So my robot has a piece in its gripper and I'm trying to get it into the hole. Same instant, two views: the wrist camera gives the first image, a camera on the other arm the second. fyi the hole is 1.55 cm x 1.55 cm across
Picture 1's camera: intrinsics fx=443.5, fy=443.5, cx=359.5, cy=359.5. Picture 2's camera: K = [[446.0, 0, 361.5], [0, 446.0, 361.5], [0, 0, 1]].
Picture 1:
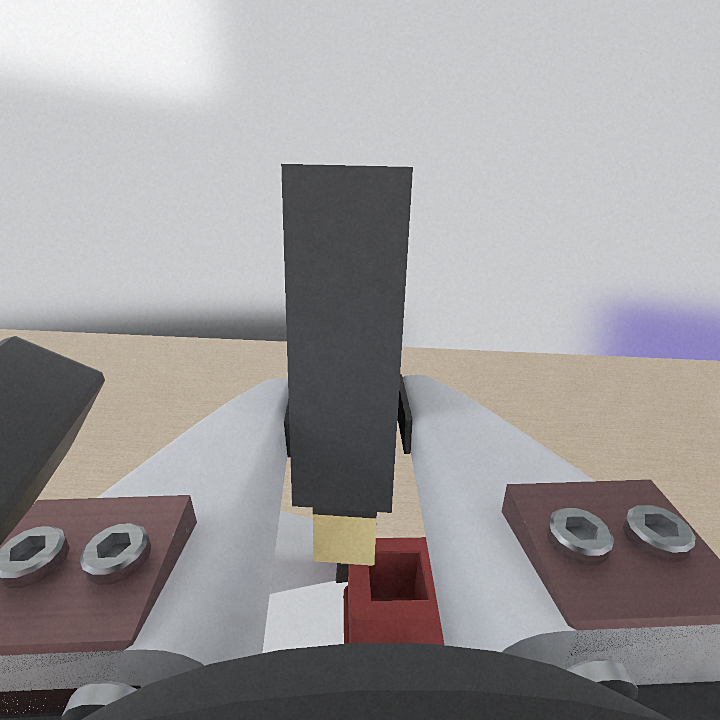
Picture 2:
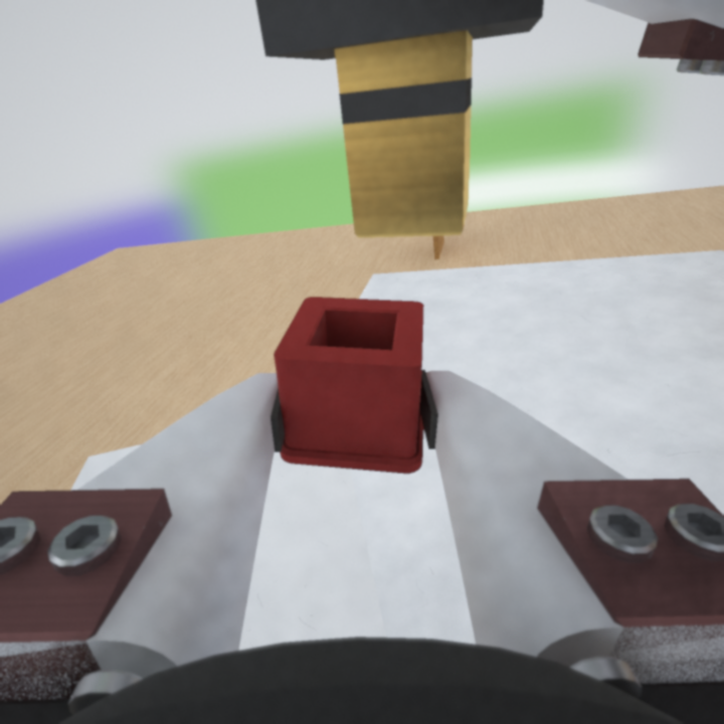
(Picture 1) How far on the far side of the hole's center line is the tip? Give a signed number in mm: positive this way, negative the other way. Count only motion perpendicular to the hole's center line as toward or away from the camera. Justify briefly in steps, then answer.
Picture 1: tip at x=346, y=542, hole at x=396, y=574
Picture 2: tip at x=415, y=222, hole at x=355, y=326
Let g be the gap along the axis, d the offset away from picture 1's camera, and s the offset to the right in picture 1
s ≈ -13.4 mm
In picture 1 it looks 5.2 mm out along the axis: 0.64 g + 0.77 d + 0.06 s = 5.2
In picture 2 it looks 8.5 mm across the axis (right is positive): -0.96 d + 0.27 s = 8.5
Solving: g = 24.6 mm, d = -12.6 mm
Answer: -12.6
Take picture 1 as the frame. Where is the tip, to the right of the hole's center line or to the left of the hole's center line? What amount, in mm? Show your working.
Tip at x=346, y=542, hole at x=396, y=574
Gap along the axis ≈ 24.7 mm
Pushed straight in, it lands at x=345, y=611
Its miss has a component of 49.0 px to the left
Scale that way ≈ 3.67 px/mm
Offset = 49.0 / 3.67 = 13.4 mm
Answer: Left, 13.4 mm
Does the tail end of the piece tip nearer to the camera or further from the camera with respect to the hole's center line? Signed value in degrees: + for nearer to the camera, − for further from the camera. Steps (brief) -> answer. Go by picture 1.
If it were straight, the piece would be seen about 42° from end-on
It's seen about 48° from end-on
Its tail end leans 48 - 42 = 6° further from the camera, so its tip points nearer to the camera
Answer: -6
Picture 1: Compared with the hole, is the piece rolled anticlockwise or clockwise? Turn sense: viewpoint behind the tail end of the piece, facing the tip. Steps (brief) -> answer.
Across its tip, its midline runs from x=319, y=540 to x=373, y=544
Matched to the hole, that would run from x=319, y=542 to x=373, y=542
So it's rolled about 7° clockwise
Answer: Clockwise
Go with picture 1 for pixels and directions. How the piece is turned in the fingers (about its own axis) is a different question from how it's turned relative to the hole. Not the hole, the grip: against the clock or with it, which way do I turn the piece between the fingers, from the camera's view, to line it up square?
against
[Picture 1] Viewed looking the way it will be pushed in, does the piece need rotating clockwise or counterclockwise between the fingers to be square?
counterclockwise
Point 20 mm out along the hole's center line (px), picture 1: x=401, y=521
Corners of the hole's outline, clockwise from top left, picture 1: x=367, y=552, x=419, y=551, x=428, y=598, x=371, y=600
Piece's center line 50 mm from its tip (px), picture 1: x=350, y=341
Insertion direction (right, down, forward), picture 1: [-0.03, 0.91, 0.42]
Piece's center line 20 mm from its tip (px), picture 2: x=408, y=45
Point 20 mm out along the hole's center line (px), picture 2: x=353, y=224
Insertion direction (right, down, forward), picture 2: [0.01, 0.84, 0.54]
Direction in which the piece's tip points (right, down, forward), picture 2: [0.10, 0.85, 0.52]
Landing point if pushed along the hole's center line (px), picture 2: x=407, y=371
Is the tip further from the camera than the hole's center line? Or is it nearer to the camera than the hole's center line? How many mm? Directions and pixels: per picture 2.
Nearer, 15.7 mm
